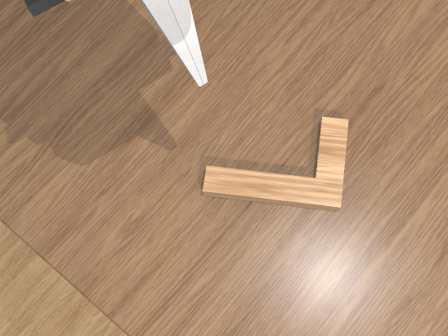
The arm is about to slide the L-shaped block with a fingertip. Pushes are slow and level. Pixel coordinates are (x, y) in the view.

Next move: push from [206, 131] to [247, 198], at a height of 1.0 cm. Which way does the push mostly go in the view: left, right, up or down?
down

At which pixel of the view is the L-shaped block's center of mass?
[292, 176]

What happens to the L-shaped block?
It slides, and turns counterclockwise by about 20° (seen from above).
